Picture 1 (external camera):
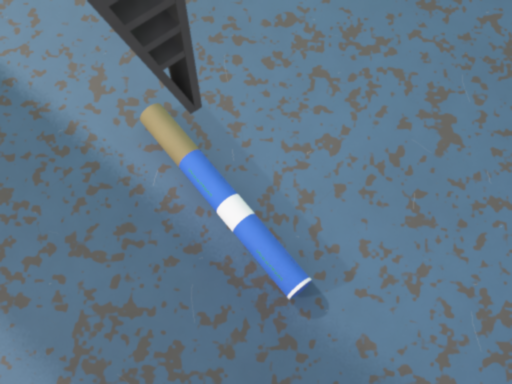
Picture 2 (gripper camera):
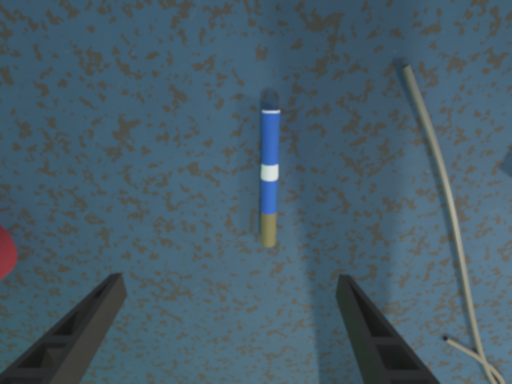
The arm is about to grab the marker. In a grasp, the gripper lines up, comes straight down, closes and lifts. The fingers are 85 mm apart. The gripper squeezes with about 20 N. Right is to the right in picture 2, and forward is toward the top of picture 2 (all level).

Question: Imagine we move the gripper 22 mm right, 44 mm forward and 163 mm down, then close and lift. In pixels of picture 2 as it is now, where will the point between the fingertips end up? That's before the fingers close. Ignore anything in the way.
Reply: [270, 109]

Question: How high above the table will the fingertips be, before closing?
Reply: 8 mm

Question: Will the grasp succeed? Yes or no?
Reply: Yes

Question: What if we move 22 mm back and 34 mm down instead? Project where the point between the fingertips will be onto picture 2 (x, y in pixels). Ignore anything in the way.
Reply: [237, 270]

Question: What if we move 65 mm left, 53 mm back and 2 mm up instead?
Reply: [98, 371]

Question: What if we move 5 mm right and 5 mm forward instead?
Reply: [243, 275]

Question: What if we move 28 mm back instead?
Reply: [233, 333]

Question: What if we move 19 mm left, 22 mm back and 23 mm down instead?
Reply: [200, 285]

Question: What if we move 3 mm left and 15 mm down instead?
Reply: [227, 260]

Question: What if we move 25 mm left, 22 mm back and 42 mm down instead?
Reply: [195, 260]

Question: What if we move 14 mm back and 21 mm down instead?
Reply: [235, 274]
